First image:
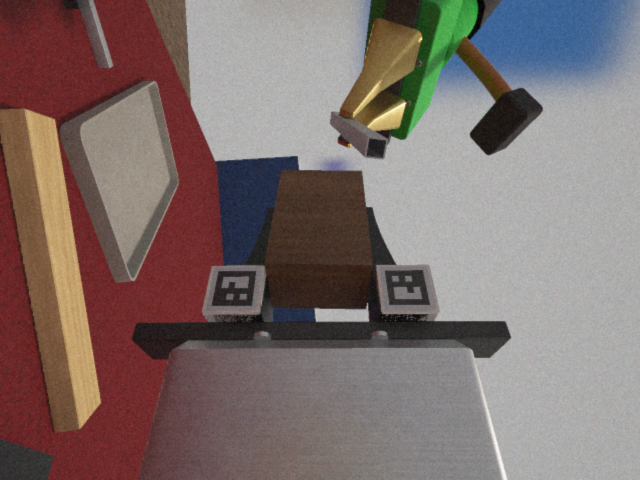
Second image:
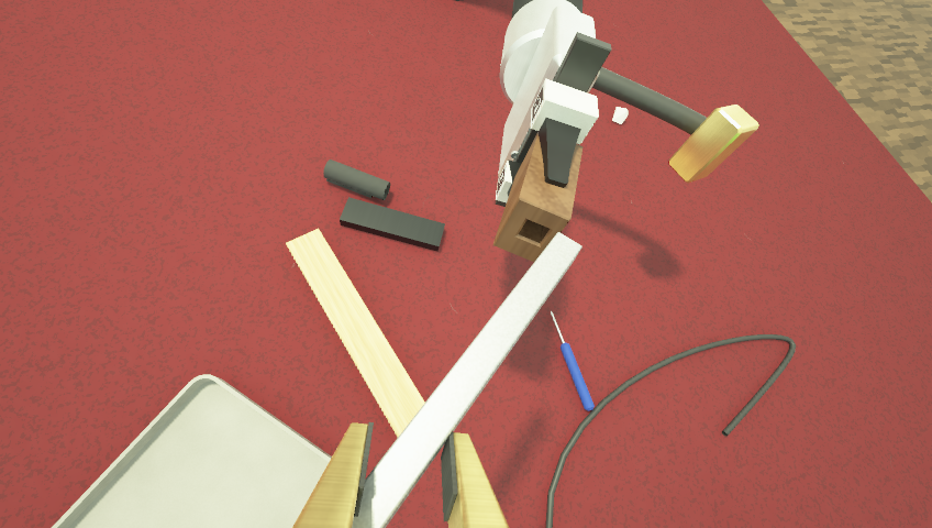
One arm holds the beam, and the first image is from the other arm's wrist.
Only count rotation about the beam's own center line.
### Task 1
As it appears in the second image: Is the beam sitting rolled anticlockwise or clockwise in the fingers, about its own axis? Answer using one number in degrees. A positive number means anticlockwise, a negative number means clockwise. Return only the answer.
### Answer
11
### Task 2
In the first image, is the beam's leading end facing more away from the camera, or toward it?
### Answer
toward
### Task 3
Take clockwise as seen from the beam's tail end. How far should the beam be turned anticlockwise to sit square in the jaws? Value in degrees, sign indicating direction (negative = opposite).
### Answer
-11
